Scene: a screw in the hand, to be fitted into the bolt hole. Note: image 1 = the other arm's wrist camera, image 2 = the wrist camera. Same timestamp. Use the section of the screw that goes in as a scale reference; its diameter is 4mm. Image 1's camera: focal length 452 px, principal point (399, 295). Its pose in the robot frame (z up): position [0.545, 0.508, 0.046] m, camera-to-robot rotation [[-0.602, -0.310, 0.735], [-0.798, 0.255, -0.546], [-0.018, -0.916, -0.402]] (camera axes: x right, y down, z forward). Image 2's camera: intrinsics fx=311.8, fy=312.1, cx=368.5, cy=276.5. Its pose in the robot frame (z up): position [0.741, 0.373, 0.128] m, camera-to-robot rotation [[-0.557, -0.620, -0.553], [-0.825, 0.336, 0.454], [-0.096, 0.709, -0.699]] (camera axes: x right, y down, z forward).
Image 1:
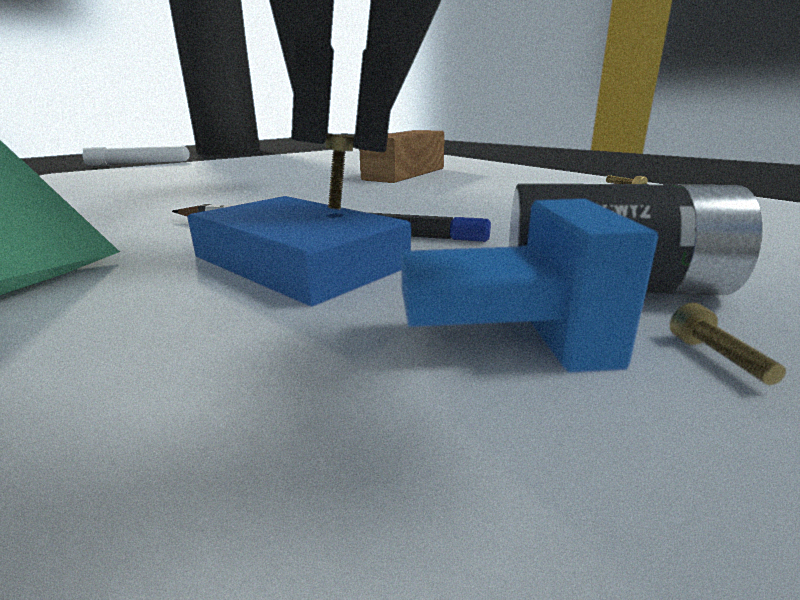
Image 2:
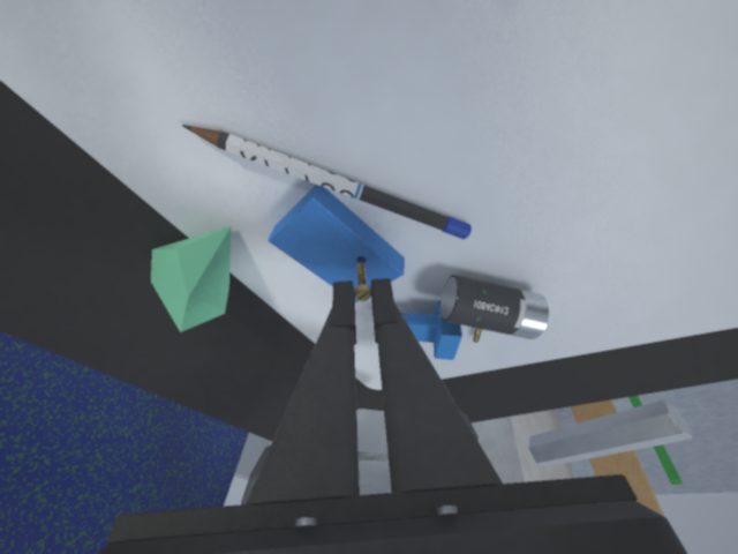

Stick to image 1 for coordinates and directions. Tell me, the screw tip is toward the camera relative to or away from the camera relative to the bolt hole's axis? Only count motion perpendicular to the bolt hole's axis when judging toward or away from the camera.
Toward
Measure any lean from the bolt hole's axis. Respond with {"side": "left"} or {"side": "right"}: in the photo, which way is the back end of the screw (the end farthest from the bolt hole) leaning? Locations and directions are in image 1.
{"side": "right"}
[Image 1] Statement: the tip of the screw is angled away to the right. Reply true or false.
false
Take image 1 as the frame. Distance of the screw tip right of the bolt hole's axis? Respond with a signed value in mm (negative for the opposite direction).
0
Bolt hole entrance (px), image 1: (334, 215)
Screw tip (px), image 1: (334, 208)
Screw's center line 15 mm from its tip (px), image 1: (338, 155)
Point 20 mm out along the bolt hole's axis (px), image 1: (329, 145)
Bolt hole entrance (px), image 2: (361, 260)
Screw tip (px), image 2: (360, 265)
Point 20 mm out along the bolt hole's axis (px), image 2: (356, 289)
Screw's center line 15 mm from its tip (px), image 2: (362, 287)
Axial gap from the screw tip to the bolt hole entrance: 3 mm
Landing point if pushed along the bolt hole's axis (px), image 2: (361, 261)
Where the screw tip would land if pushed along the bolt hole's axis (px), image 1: (334, 216)
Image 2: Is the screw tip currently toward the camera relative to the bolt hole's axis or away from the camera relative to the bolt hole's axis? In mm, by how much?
1 mm away
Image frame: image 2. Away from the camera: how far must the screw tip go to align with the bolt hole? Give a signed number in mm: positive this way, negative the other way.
-1
